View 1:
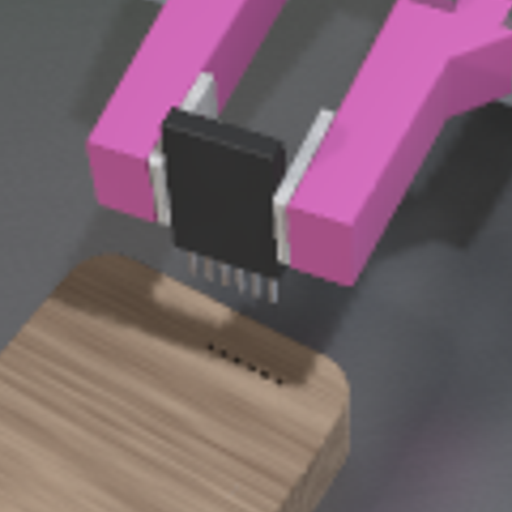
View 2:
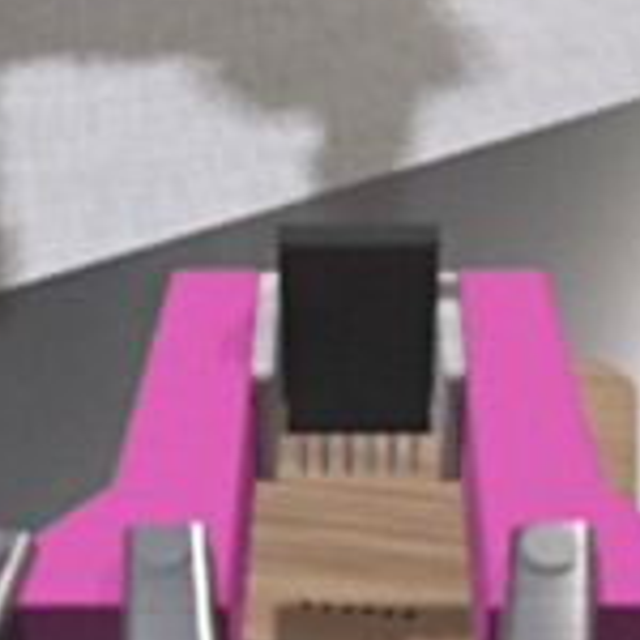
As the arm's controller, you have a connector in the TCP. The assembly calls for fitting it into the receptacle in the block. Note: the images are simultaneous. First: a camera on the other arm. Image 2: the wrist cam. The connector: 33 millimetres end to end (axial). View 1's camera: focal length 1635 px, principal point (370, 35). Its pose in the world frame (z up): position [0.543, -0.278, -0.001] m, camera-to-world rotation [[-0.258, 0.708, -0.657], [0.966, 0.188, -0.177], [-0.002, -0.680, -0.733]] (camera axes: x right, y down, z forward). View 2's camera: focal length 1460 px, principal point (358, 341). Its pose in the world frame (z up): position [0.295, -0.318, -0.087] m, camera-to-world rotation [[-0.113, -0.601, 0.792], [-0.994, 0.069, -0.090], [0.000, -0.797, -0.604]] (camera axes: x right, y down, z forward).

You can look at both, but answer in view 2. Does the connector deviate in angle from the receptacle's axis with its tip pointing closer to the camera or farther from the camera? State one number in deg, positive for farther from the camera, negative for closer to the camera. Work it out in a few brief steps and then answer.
If it were straight, the connector would be seen about 48° from end-on
It's seen about 45° from end-on
Its back end leans 48 - 45 = 3° closer to the camera, so its tip points farther from the camera
So: 3
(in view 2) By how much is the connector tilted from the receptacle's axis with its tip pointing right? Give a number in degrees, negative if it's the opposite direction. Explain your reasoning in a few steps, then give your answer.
Tip at (358, 471)
30 mm back along its center line: (358, 259)
If it were straight, that would be at (358, 252)
The difference has a component of 0.3 px right
At about 9.86 px/mm, that's 0.3 / 9.86 = 0.0 mm
Its back end leans asin(0.0 / 30) = 0° that way
So: 0
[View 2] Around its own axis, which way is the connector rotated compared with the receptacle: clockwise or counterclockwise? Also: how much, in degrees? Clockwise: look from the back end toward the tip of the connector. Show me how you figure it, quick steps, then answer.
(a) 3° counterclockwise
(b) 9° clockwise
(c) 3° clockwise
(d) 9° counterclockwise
Across its tip, its midline runs from (299, 471) to (416, 471)
Matched to the receptacle, that would run from (300, 465) to (416, 477)
So it's rolled about 9° counterclockwise
So: d
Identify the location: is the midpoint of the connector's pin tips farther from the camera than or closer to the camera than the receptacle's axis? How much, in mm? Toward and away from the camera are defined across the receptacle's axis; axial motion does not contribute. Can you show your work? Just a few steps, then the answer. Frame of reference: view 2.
View 2: tip at (358, 471), receptacle at (357, 609)
View 1: tip at (233, 285), receptacle at (245, 363)
Let g be the gap along the axis, d the offset away from view 2's camera, and s the offset to the right in view 2
s ≈ 0.1 mm
In view 2 it looks 15.5 mm out along the axis: 0.67 g + 0.74 d = 15.5
In view 1 it looks 11.2 mm out along the axis: 0.53 g - 0.74 d + 0.42 s = 11.2
Solving: g = 22.2 mm, d = 0.8 mm
So: Farther, 0.8 mm
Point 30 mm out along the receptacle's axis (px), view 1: (232, 250)
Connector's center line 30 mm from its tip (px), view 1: (223, 149)
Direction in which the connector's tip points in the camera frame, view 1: [-0.01, 0.71, 0.70]
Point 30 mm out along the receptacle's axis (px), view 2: (357, 423)
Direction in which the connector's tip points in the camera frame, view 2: [0.00, 0.77, 0.64]
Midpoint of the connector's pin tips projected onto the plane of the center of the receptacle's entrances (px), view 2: (358, 604)
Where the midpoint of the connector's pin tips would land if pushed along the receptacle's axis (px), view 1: (242, 367)
